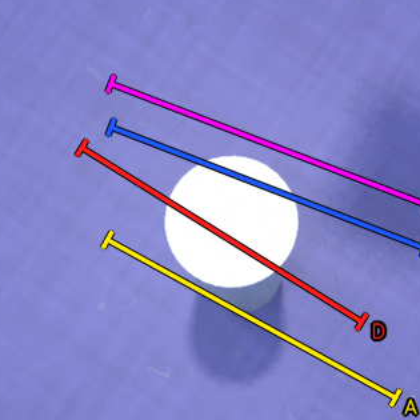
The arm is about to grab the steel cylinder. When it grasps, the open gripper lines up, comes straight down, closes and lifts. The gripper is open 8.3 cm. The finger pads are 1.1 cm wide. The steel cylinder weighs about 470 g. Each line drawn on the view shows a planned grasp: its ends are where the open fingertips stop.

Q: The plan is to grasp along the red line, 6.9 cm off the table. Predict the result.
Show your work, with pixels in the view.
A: Open fingertips: (81, 147) and (361, 321)
Way in: clear.
The fingers overlap it by 3.7 cm from their tips.
Width at the pads: 2.8 cm
Once gripped, the pads press on it head-on.
Weight: about 470 g
Center of mass: (237, 252), 0.0 cm horizontally from the middle of where it's gripped
The pads can hold that.
Answer: It's held firmly, and lifts cleanly.
